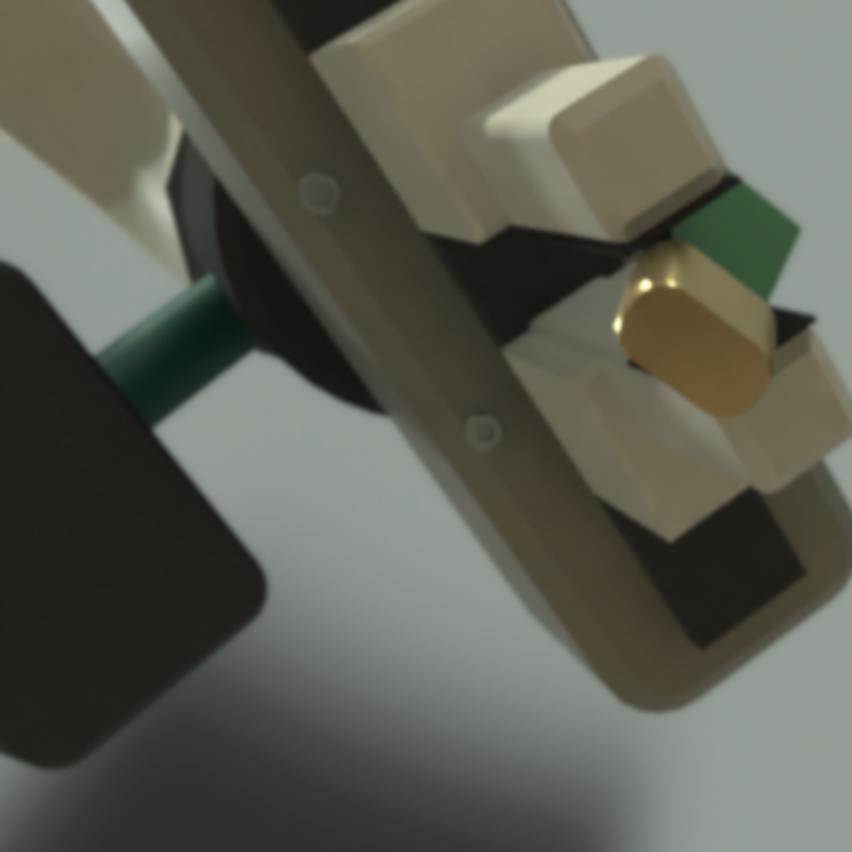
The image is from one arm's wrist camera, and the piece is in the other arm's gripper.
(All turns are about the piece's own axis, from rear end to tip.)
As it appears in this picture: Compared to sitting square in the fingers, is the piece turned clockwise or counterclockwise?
Counterclockwise
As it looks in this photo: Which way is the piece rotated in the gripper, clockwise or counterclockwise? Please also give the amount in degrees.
Counterclockwise, 24 degrees
